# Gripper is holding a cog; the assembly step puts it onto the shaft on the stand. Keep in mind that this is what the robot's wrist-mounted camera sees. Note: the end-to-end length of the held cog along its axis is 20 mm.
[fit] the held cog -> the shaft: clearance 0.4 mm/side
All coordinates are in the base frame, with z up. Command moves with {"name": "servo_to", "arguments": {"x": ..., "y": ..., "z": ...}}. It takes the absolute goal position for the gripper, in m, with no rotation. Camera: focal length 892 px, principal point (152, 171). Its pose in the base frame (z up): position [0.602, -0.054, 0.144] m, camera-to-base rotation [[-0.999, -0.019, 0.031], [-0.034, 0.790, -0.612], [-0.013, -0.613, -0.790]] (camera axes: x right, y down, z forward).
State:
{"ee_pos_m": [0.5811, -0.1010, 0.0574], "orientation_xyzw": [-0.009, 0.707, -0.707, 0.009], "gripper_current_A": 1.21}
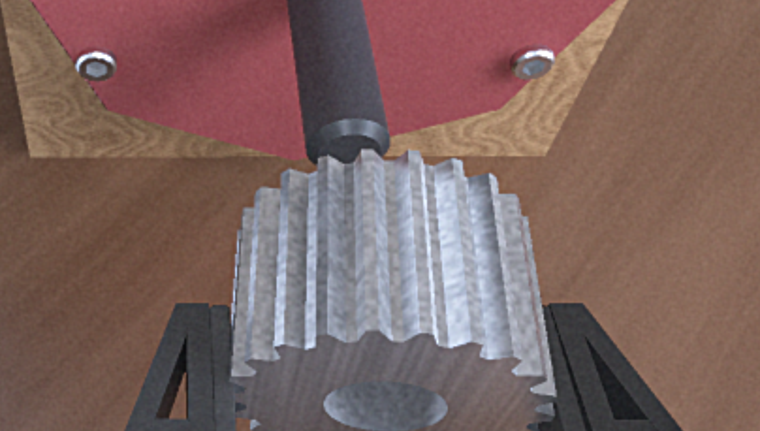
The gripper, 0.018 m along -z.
{"name": "servo_to", "arguments": {"x": 0.5811, "y": -0.1010, "z": 0.0394}}

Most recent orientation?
[-0.009, 0.707, -0.707, 0.009]

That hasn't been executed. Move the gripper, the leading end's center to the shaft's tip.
{"name": "servo_to", "arguments": {"x": 0.5815, "y": -0.1184, "z": 0.0506}}
